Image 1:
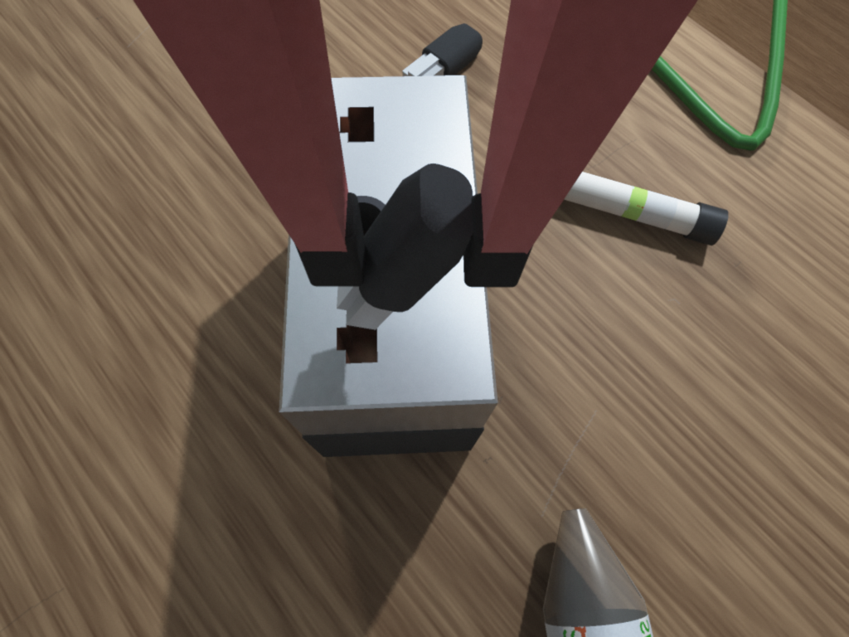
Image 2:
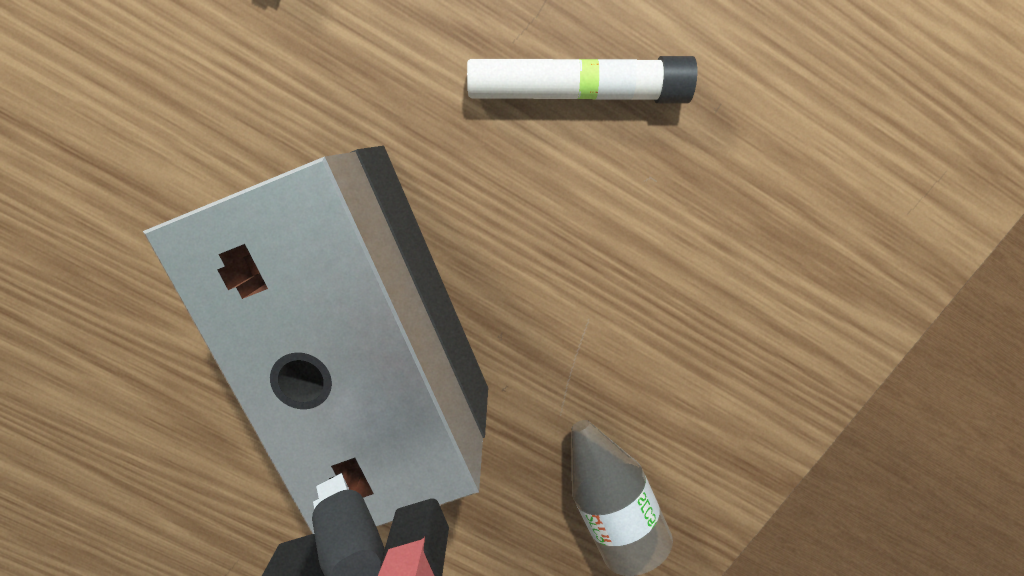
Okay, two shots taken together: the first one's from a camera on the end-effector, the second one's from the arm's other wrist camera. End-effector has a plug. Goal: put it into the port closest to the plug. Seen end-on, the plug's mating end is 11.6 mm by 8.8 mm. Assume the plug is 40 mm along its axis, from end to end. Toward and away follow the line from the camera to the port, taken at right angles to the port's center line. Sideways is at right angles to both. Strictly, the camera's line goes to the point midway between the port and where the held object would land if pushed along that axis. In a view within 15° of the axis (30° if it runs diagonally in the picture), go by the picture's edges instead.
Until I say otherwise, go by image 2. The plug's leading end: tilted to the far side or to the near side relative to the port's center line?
Far side

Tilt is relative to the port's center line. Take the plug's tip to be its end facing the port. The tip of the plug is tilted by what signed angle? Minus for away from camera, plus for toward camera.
-19°

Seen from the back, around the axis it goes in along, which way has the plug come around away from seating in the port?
Clockwise

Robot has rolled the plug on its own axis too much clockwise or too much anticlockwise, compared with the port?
clockwise

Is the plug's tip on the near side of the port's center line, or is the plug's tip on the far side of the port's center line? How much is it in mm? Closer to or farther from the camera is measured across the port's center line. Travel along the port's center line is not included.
Near side, 3.0 mm

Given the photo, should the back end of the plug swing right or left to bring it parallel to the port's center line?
Left

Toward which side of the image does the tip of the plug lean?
Left

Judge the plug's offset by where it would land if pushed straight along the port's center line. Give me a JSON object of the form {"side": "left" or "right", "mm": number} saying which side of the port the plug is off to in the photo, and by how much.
{"side": "left", "mm": 1.5}

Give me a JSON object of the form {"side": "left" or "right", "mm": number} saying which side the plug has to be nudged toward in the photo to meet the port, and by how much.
{"side": "right", "mm": 1.5}

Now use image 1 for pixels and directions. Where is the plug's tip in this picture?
(361, 303)

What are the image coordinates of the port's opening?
(361, 338)

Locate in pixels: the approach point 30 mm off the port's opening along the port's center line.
(347, 282)

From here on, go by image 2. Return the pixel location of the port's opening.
(352, 480)

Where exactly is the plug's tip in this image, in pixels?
(338, 498)

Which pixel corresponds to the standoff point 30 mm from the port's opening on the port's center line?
(319, 556)

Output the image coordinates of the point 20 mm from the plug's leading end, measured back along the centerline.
(348, 535)

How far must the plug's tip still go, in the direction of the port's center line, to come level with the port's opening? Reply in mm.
13.3 mm

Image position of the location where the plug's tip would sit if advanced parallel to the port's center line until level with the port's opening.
(351, 469)

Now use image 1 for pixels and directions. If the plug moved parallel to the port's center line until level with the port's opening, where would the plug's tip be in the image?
(366, 325)

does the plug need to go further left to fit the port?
yes
